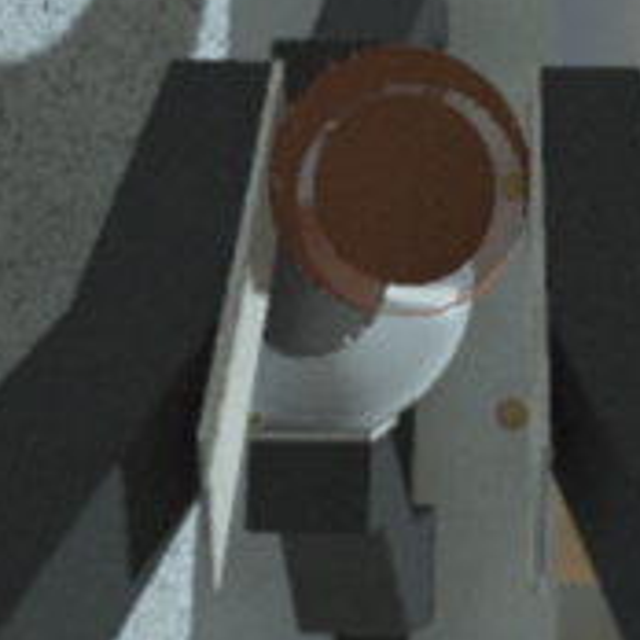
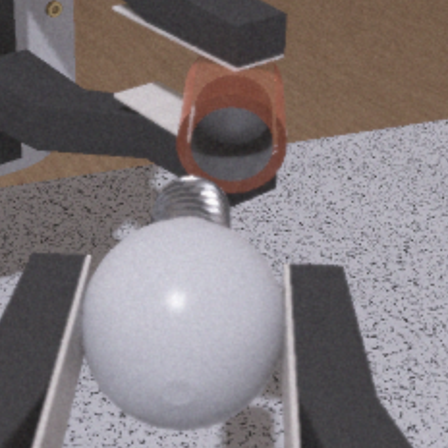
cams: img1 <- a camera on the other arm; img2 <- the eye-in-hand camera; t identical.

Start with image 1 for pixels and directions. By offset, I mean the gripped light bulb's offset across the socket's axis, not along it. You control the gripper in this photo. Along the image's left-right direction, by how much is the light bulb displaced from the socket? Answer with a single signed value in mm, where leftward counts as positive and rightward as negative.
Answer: +10 mm
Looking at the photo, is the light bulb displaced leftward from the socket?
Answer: Yes
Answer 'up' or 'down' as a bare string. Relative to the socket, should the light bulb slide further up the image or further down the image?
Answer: up
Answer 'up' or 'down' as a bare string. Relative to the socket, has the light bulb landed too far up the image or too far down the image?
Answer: down
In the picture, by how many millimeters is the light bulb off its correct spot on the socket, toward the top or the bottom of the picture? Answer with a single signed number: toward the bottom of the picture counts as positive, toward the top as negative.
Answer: +6 mm
